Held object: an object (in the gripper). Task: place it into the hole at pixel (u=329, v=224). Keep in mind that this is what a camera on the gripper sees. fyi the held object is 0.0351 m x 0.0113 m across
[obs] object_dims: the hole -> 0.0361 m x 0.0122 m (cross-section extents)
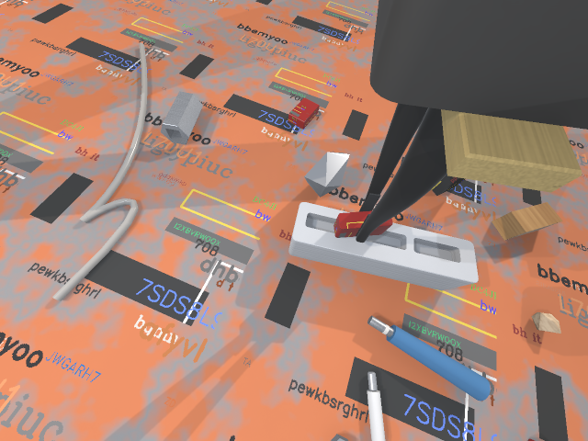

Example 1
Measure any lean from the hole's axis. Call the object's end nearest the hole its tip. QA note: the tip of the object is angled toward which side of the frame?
Right
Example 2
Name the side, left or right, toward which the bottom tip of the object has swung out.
right
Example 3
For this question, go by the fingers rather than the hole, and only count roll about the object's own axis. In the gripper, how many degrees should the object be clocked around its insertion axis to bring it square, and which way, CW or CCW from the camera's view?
16° CW
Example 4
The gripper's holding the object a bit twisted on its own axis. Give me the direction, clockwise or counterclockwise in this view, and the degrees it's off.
Counterclockwise, 16°
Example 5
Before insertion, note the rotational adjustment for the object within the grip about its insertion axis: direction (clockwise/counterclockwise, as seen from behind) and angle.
Clockwise, 16°
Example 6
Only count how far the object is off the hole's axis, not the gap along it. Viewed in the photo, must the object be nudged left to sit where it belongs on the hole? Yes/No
Yes
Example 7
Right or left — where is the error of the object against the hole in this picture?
Right
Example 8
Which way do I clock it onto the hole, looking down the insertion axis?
Clockwise
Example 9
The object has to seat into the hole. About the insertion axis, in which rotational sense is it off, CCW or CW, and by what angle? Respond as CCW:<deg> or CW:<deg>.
CCW:16
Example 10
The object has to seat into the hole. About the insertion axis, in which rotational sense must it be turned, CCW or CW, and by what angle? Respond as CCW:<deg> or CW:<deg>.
CW:16
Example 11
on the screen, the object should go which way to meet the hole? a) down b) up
b
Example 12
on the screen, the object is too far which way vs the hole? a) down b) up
a
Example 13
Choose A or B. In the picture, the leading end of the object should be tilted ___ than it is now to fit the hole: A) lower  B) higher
A
